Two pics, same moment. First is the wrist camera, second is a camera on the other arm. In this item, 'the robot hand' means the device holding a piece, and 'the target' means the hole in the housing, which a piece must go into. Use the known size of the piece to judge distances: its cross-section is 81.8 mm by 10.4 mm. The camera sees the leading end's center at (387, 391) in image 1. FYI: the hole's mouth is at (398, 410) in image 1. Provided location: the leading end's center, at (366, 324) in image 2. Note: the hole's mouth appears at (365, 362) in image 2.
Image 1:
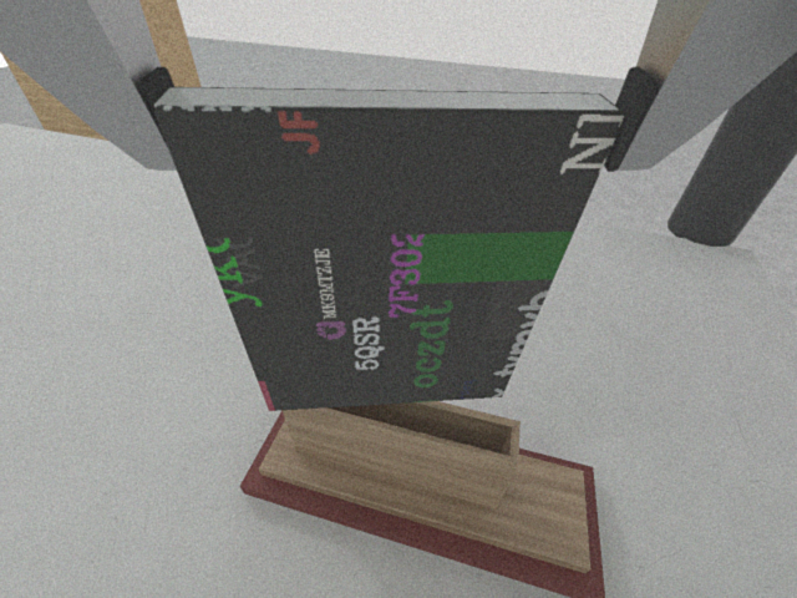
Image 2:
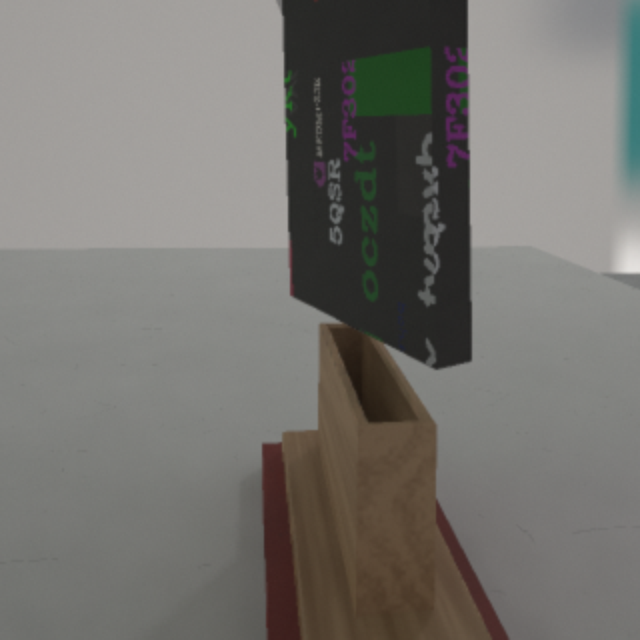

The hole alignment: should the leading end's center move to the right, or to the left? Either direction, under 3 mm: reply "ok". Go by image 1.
right
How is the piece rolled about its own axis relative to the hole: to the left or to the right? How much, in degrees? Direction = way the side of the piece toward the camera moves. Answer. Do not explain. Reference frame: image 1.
right, 20.6 degrees
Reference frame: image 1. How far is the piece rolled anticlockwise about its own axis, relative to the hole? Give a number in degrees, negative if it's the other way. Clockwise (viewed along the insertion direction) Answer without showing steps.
20.6
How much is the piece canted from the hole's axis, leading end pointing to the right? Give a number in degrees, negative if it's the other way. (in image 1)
-1.1
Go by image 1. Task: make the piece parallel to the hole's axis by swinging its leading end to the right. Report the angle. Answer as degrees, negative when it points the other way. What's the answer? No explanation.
1.1
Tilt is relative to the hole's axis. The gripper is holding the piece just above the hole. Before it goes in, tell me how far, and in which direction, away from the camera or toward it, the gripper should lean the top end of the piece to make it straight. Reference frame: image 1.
2.6 degrees, away from the camera
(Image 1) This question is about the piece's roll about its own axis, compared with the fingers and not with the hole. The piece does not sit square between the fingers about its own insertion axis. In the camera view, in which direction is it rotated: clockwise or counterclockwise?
Counterclockwise
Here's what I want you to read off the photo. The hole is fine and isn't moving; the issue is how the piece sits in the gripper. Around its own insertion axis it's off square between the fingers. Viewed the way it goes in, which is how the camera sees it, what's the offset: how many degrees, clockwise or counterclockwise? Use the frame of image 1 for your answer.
5.2 degrees counterclockwise
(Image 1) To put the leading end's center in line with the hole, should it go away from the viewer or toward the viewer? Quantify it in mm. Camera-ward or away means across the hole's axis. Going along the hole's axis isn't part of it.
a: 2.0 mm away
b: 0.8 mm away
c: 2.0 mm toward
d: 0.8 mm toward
c
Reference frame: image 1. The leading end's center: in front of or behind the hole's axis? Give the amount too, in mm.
behind, 2.0 mm
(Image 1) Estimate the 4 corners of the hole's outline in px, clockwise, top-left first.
(302, 373), (512, 425), (510, 454), (289, 396)
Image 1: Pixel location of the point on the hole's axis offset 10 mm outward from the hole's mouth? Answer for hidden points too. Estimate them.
(399, 395)
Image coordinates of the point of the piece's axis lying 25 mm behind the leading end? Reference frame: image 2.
(364, 235)
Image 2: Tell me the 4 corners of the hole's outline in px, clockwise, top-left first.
(328, 325), (363, 324), (421, 418), (369, 421)
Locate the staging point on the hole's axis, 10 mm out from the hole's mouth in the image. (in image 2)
(365, 325)
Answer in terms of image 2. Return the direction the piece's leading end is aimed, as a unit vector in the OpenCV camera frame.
[0.02, 1.00, 0.06]
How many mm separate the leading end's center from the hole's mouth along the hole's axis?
9.3 mm
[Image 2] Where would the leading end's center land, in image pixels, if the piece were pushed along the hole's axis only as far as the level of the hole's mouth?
(365, 357)
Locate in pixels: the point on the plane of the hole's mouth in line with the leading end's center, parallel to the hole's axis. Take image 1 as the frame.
(387, 406)
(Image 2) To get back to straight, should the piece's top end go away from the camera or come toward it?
Away
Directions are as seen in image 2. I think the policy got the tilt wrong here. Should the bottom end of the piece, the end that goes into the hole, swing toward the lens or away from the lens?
toward
